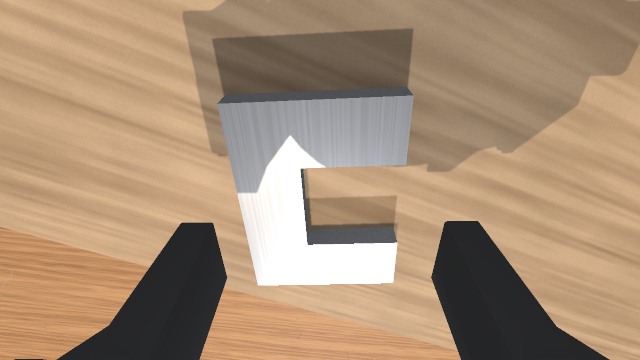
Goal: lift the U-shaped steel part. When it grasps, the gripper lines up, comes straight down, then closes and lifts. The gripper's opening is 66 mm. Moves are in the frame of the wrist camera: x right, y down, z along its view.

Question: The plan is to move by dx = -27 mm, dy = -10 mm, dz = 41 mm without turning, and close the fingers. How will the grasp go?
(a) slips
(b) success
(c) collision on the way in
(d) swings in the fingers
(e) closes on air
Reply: b
